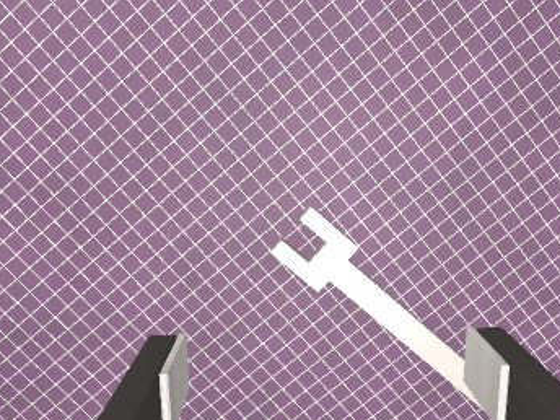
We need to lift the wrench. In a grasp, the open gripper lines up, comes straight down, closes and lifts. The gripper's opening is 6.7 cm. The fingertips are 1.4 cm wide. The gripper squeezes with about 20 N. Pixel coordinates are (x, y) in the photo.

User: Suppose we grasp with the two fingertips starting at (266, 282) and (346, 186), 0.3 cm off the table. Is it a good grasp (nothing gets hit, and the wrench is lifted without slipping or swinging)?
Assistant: Yes.
